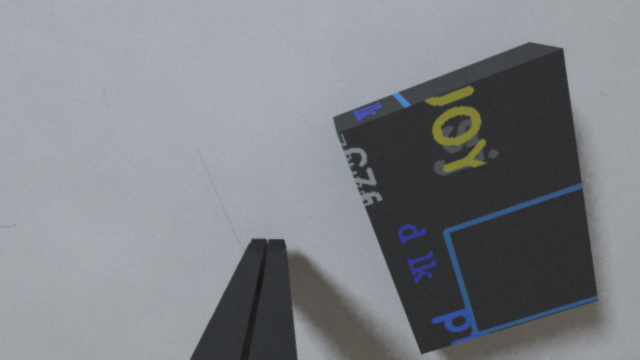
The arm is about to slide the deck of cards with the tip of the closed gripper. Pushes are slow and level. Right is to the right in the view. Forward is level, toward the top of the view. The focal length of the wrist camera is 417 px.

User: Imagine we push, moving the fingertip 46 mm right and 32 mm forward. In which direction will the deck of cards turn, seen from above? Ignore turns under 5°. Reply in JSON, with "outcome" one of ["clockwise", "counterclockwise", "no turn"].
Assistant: {"outcome": "clockwise"}
